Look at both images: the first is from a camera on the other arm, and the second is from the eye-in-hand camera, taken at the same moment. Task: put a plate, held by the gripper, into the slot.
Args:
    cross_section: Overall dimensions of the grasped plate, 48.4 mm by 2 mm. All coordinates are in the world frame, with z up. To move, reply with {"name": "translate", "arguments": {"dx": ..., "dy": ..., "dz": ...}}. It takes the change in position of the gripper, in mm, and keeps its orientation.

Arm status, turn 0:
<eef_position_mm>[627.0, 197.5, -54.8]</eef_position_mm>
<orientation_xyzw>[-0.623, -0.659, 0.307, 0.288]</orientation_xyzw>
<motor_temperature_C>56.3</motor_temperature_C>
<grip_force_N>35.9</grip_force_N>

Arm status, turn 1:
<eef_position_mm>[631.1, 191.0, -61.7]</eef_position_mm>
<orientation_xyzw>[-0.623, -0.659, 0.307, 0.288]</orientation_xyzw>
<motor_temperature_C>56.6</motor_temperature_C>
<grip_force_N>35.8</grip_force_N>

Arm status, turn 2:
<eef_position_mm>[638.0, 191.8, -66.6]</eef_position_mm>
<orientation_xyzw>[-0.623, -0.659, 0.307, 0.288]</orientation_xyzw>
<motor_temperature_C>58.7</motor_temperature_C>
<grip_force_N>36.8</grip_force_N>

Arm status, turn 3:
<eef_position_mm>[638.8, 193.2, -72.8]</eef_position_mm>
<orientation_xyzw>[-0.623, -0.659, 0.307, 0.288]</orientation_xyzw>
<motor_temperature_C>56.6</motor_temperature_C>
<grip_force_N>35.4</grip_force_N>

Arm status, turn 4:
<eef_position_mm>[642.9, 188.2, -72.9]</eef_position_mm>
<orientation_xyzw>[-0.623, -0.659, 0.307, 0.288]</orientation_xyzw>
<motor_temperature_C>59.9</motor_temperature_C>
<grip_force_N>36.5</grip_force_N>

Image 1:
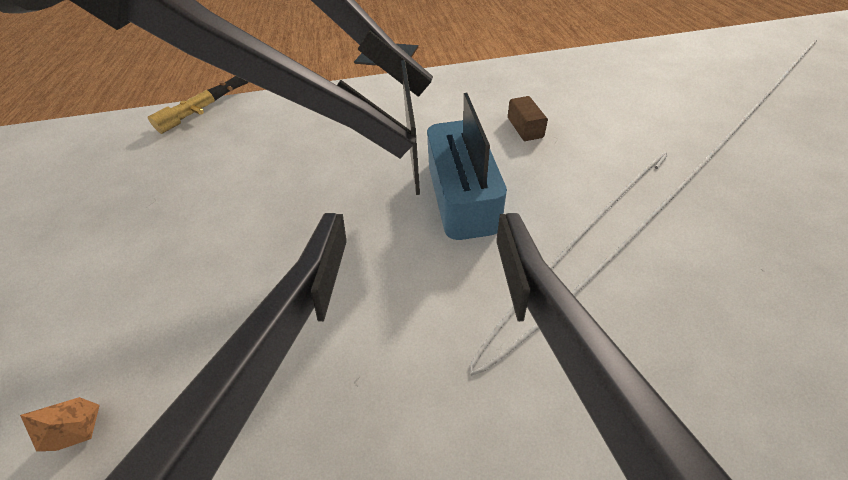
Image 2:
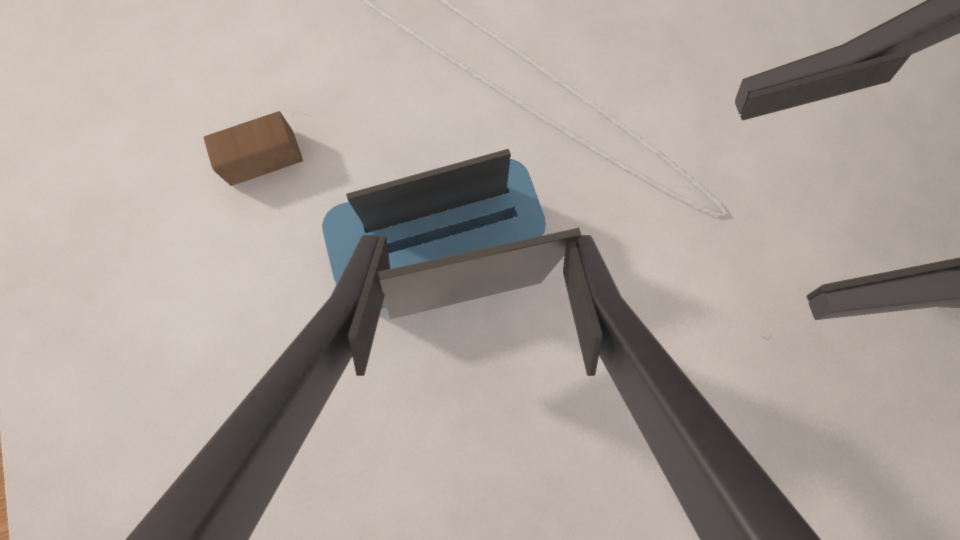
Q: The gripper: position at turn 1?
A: [631.1, 191.0, -61.7]
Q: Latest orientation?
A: [-0.623, -0.659, 0.307, 0.288]
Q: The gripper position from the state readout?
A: [642.9, 188.2, -72.9]
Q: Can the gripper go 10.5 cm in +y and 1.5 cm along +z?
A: {"name": "translate", "arguments": {"dx": 0.0, "dy": 105.0, "dz": 15.0}}
